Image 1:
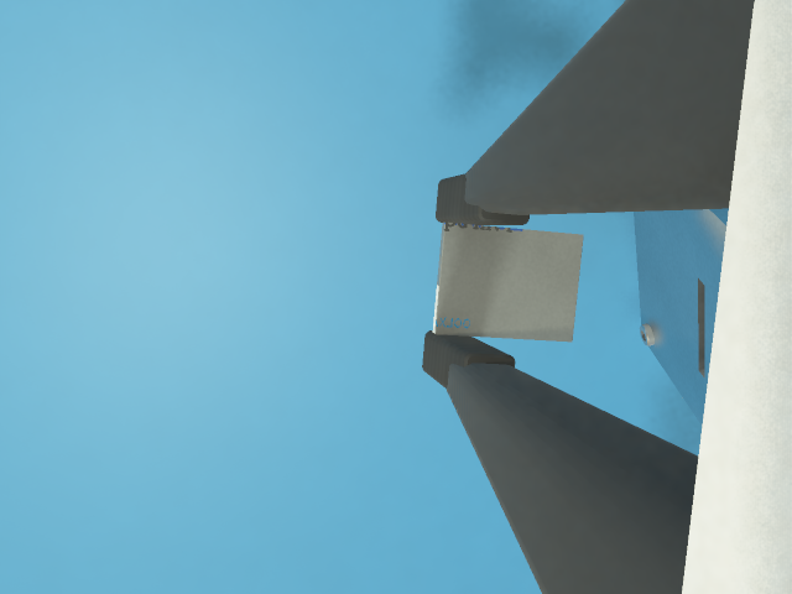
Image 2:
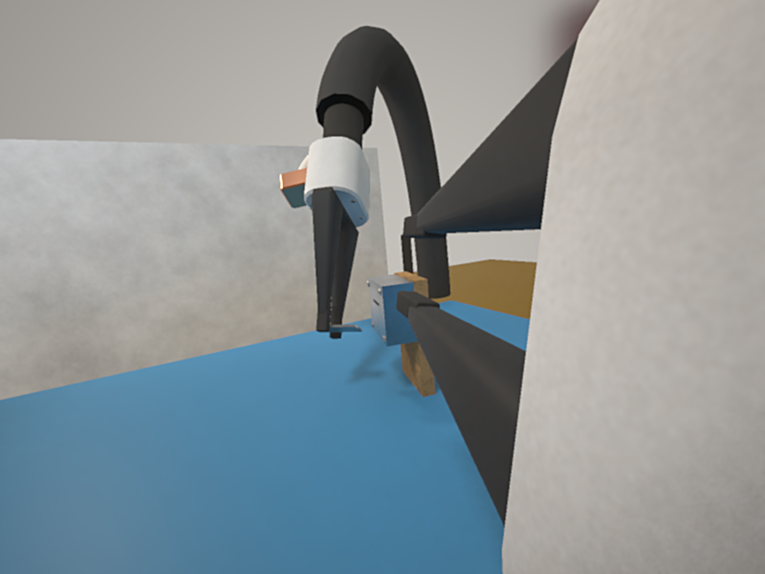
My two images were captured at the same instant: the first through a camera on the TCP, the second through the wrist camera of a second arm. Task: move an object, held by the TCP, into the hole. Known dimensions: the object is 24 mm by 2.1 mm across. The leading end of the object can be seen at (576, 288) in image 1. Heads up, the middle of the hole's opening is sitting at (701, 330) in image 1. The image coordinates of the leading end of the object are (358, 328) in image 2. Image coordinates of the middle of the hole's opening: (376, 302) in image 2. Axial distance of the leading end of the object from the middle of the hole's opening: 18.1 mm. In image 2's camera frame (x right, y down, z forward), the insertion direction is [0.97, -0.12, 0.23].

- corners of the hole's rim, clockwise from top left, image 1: (697, 277), (704, 285), (704, 379), (698, 370)
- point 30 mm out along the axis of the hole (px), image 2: (343, 307)
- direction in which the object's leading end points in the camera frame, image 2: [0.98, -0.06, -0.19]
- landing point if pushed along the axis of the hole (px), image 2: (377, 325)
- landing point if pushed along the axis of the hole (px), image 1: (654, 265)
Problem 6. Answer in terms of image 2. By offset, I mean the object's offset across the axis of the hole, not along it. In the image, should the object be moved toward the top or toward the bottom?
Top
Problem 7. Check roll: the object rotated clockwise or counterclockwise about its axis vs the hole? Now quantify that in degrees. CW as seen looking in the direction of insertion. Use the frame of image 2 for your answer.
29 degrees counterclockwise
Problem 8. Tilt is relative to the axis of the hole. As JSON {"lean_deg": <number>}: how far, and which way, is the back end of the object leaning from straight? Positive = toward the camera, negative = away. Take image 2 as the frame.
{"lean_deg": -24}
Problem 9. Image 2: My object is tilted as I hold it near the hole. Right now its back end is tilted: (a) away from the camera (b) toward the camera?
a
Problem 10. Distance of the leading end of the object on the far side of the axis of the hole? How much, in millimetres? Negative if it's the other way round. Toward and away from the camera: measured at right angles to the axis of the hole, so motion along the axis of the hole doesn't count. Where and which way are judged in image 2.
7.3
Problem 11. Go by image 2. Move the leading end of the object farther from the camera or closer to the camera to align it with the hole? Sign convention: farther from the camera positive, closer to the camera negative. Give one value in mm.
-7.3
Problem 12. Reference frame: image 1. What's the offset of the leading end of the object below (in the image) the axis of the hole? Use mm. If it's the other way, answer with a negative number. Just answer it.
-15.8
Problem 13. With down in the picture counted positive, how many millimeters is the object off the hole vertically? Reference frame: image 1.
-15.8 mm
